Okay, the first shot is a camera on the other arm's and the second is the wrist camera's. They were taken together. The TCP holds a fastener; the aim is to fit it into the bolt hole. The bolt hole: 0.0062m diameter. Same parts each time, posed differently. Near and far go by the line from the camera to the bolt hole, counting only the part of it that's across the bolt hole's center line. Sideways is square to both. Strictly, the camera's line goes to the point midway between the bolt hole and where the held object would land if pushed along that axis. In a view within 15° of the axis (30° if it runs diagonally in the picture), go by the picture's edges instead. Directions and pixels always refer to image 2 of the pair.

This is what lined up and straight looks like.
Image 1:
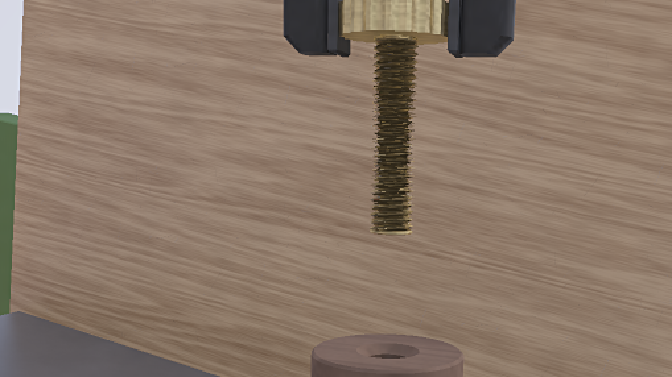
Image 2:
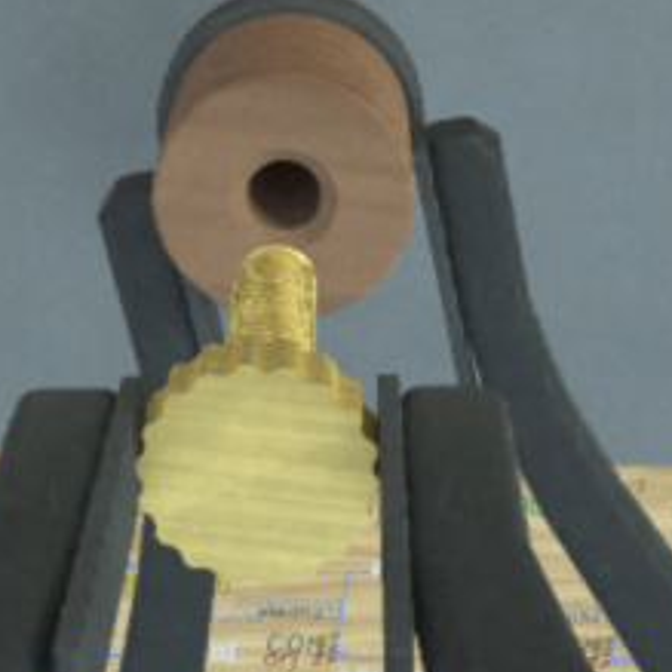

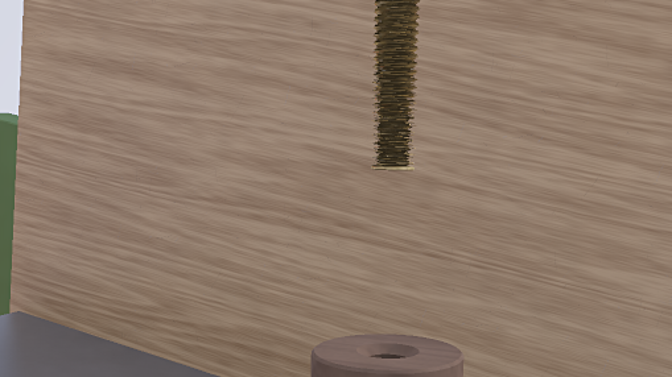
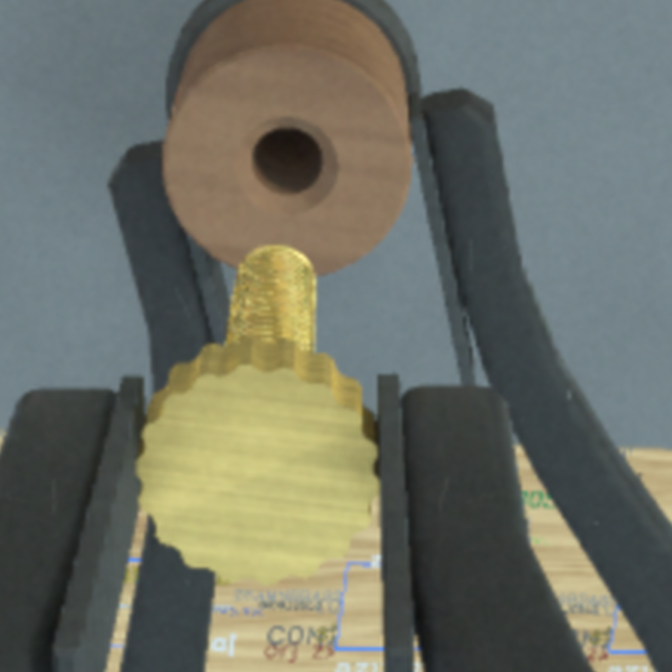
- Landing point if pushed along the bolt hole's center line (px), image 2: [286, 165]

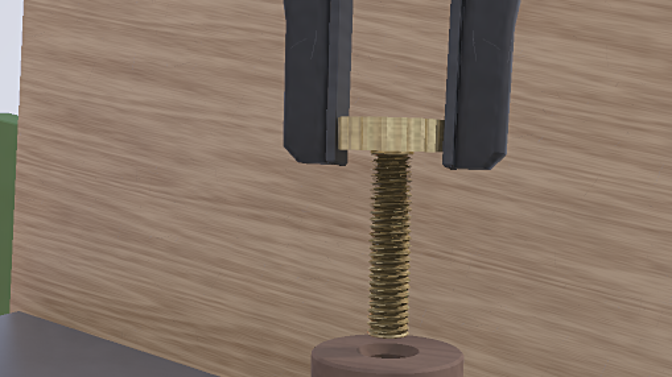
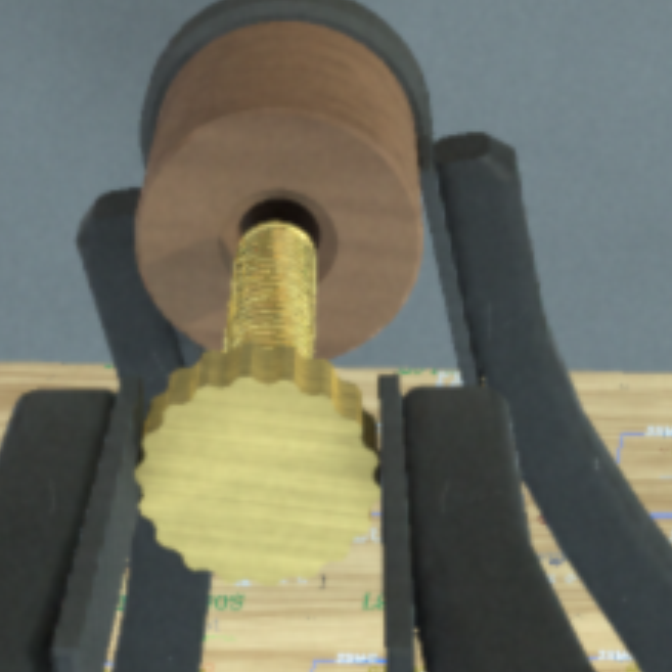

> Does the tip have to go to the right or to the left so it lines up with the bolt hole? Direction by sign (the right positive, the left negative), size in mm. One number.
0.1
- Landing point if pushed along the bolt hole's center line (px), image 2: [277, 242]

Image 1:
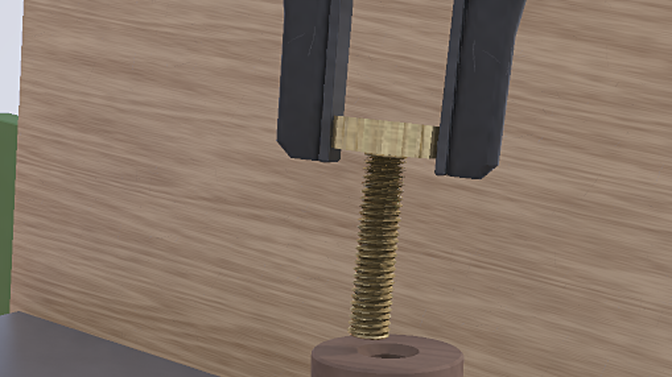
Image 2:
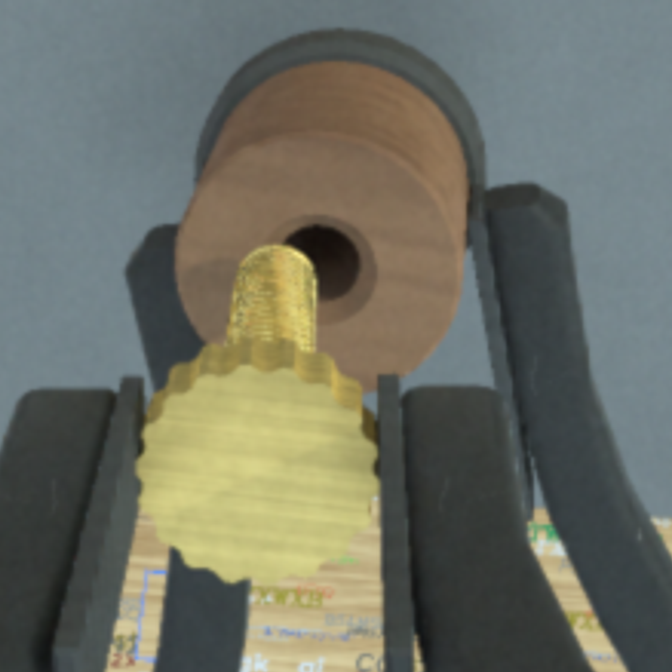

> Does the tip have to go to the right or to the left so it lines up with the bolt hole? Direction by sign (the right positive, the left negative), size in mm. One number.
2.7
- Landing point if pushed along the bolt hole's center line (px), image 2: [279, 270]

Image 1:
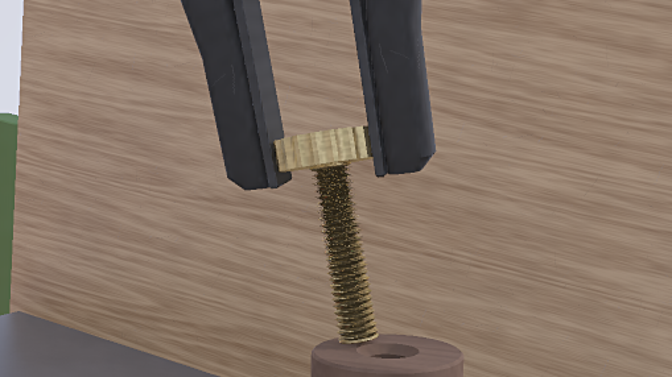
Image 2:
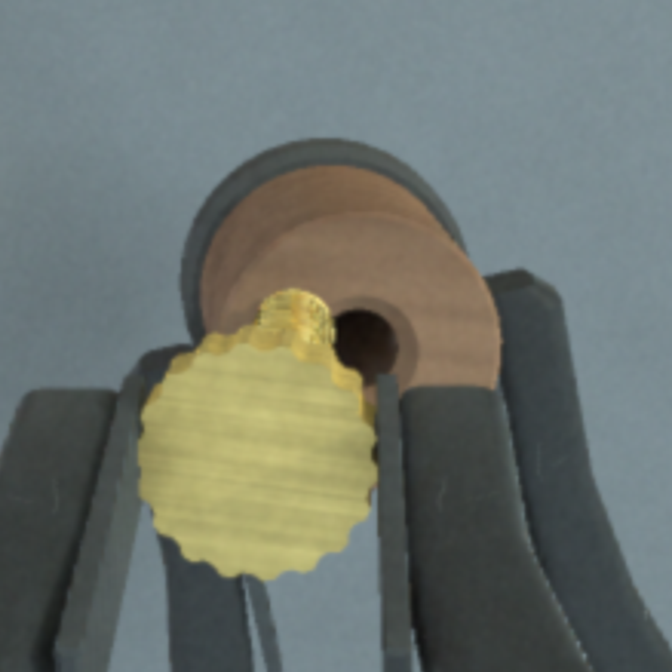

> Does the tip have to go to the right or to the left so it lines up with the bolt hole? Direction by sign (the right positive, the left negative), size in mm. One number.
3.6
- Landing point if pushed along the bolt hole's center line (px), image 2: [293, 325]
